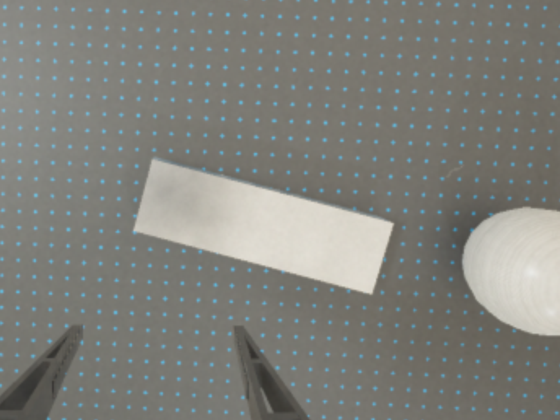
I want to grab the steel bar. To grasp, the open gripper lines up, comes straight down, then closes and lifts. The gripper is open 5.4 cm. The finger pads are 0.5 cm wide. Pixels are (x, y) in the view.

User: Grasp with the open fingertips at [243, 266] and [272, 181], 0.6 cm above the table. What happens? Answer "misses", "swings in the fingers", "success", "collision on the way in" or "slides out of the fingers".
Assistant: success
